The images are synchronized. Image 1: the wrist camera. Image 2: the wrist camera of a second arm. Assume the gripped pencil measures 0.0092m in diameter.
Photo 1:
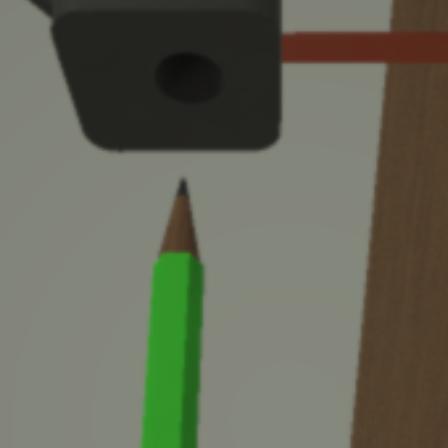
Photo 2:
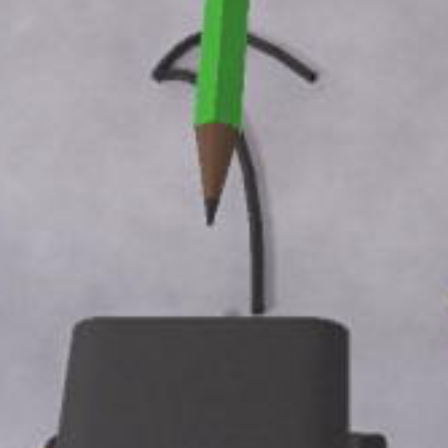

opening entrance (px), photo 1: [189, 79]
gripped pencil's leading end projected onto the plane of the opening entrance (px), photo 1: [189, 70]
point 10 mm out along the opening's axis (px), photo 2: [216, 310]
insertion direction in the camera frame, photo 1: [0.00, -0.93, 0.37]
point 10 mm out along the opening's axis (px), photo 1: [187, 119]

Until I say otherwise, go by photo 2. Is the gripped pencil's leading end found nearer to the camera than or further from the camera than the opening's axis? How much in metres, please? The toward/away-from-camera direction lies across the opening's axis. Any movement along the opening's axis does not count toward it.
0.001 m further
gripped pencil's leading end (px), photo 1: [183, 179]
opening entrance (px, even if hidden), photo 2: [212, 369]
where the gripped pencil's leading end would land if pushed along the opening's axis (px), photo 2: [198, 369]
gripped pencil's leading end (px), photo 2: [209, 225]
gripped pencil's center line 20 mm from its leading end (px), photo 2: [217, 126]
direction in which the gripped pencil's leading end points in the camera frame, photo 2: [0.00, 0.90, -0.44]

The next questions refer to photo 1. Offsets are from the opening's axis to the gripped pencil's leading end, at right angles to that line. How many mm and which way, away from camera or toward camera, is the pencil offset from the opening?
2 mm toward the camera.

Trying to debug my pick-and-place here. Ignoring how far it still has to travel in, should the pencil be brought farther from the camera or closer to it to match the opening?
Farther
